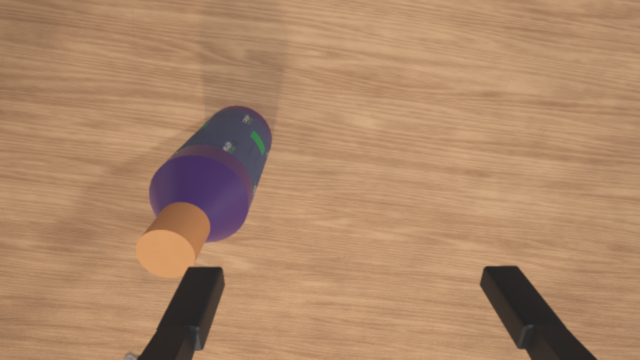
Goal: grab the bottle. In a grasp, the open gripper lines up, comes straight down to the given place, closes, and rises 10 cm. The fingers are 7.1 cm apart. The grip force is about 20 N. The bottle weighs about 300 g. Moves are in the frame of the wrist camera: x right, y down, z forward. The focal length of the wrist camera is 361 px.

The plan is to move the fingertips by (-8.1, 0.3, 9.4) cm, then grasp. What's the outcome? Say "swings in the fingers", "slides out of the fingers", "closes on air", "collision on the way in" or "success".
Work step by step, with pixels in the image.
Open fingertips: (119, 234) and (251, 234)
Their height above the table: 16.1 cm
Way in: clear.
The fingers overlap it by 2.1 cm from their tips.
Width at the pads: 2.7 cm
Once gripped, the pads press on it head-on.
Weight: about 300 g
Center of mass: (219, 168), 0.3 cm horizontally from the middle of where it's gripped
The pads can hold that.
Answer: success

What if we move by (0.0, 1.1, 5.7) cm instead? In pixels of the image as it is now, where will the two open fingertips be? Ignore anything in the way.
(259, 266) and (422, 265)
